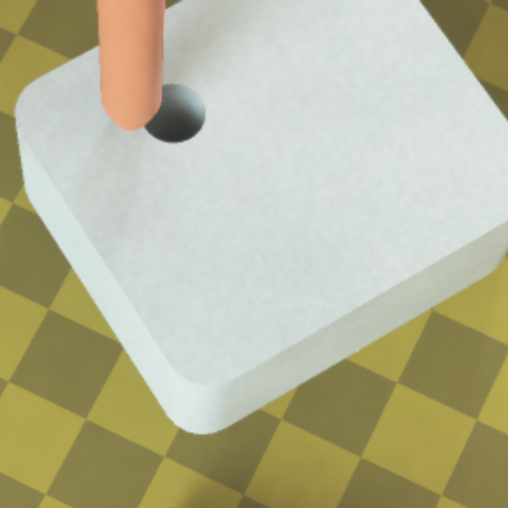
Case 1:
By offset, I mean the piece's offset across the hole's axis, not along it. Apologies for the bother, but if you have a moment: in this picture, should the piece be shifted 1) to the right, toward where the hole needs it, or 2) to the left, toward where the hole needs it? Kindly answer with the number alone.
1
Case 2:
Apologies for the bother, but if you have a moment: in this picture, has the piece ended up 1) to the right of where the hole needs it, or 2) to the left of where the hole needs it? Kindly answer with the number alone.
2
